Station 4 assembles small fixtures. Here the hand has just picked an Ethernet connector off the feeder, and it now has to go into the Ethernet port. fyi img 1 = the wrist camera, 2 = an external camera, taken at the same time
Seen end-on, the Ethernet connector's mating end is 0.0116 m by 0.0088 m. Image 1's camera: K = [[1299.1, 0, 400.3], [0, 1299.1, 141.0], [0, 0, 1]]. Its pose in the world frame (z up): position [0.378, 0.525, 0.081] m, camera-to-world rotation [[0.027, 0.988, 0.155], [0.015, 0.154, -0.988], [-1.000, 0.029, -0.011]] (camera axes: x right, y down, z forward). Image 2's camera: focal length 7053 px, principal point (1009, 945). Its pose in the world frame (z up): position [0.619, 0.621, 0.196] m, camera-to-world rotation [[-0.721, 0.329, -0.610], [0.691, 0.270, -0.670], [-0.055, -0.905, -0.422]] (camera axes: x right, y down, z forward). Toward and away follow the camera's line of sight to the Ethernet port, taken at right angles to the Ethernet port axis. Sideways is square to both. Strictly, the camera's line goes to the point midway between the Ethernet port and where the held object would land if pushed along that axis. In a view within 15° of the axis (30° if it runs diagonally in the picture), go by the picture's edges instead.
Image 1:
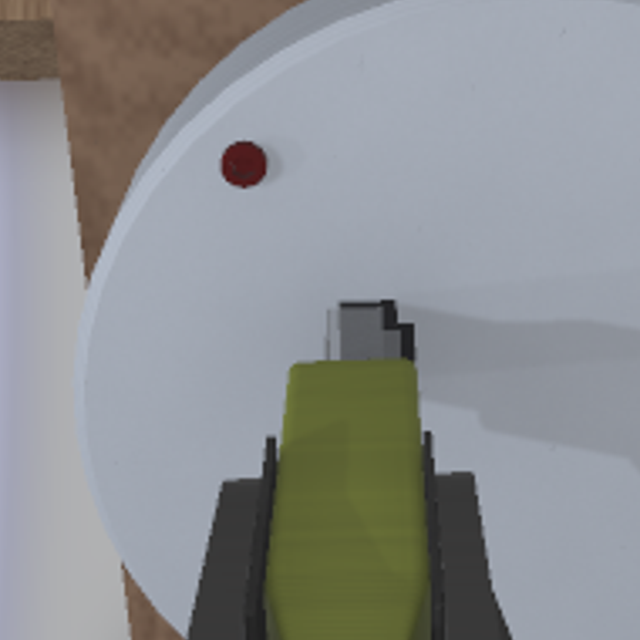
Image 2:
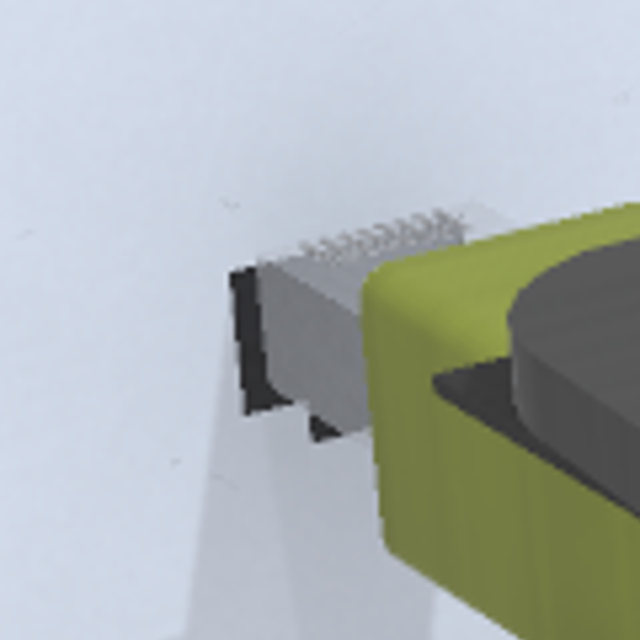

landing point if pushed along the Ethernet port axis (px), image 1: (356, 341)
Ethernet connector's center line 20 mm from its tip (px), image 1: (354, 442)
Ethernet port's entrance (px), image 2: (352, 315)
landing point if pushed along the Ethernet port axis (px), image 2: (356, 283)
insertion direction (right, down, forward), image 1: [-0.02, -0.37, 0.93]
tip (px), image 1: (356, 348)
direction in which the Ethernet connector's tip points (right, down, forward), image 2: [-0.52, -0.34, 0.79]
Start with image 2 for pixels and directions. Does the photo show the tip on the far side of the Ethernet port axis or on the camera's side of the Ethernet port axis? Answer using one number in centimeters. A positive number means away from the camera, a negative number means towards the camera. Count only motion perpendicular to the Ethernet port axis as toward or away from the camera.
-0.07
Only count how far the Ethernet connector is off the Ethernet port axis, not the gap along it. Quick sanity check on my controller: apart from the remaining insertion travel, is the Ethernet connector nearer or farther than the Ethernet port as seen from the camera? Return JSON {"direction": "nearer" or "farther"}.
{"direction": "nearer"}
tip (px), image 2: (370, 291)
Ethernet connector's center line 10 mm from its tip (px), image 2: (467, 348)
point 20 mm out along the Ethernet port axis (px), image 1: (368, 436)
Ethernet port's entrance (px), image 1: (368, 344)
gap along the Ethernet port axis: 0.15 cm
